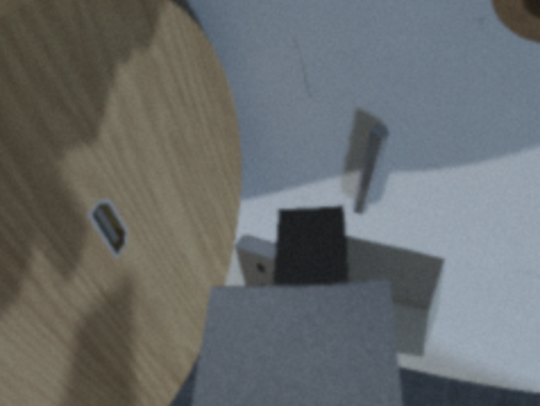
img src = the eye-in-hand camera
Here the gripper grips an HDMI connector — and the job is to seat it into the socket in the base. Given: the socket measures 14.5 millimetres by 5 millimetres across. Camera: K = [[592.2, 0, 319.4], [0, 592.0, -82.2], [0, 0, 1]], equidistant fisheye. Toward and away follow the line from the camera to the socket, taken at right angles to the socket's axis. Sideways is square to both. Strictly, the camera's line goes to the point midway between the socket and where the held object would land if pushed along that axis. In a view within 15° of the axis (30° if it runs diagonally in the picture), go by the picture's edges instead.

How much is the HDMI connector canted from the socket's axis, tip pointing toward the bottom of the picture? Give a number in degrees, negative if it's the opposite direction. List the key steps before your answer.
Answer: Tip at (246, 261)
30 mm back along its center line: (420, 307)
If it were straight, that would be at (421, 304)
The difference has a component of 3.4 px toward the bottom of the picture
At about 6.14 px/mm, that's 3.4 / 6.14 = 0.6 mm
Its tail end leans asin(0.6 / 30) = 1° that way, so its tip points toward the top of the picture
Answer: -1

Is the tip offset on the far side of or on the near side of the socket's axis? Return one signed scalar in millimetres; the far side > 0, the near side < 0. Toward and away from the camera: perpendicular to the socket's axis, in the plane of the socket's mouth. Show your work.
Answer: Tip at (246, 261), socket at (110, 226)
Gap along the axis ≈ 32.2 mm
Pushed straight in, it lands at (99, 208)
Its miss has a component of 17.1 px to the near side
Scale that way ≈ 2.98 px/mm
Offset = 17.1 / 2.98 = 5.7 mm
Answer: -5.7

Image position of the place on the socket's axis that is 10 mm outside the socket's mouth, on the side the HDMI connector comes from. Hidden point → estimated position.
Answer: (150, 242)

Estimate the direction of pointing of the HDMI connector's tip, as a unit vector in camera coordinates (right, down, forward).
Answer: [-0.93, -0.08, 0.36]

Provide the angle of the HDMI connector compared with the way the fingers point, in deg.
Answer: 68°

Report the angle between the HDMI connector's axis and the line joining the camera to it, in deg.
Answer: 68°

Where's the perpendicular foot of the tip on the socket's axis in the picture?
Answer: (253, 278)

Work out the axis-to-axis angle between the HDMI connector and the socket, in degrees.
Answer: 1°
